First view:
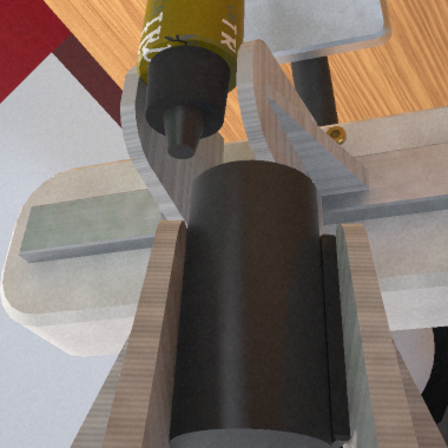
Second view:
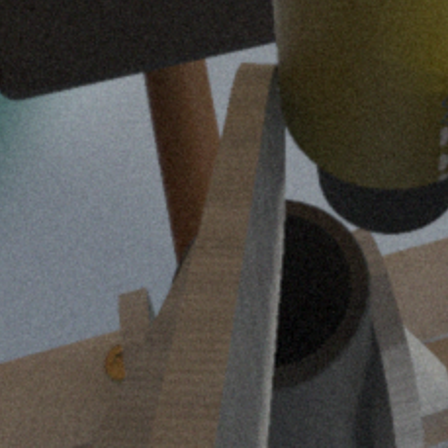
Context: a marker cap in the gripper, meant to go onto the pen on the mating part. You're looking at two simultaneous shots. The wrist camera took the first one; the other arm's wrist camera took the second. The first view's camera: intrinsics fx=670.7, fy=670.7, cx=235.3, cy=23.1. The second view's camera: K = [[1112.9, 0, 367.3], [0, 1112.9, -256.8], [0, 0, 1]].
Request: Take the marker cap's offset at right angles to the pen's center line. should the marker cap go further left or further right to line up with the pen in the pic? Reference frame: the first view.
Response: further left
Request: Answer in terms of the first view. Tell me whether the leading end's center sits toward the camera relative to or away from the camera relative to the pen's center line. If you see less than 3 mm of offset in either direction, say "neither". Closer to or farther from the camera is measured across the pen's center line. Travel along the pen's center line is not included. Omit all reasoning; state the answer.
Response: neither
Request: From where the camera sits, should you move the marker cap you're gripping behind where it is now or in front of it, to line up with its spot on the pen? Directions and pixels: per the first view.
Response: Behind
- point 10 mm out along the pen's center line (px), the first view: (175, 207)
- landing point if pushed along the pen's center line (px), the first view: (254, 151)
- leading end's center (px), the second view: (270, 286)
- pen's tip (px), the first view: (181, 152)
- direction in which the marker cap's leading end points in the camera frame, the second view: [-0.01, -0.84, -0.55]
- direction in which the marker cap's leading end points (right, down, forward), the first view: [0.03, -0.73, 0.68]
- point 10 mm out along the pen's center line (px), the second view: (388, 271)
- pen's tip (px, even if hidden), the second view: (389, 212)
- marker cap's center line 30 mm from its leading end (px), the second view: (284, 436)
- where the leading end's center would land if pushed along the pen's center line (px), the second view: (266, 240)
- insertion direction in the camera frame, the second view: [-0.01, -0.84, -0.55]
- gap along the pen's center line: 7.5 mm
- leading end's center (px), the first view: (253, 192)
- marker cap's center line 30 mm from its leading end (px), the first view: (250, 406)
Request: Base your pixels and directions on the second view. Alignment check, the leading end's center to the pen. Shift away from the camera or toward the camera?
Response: away
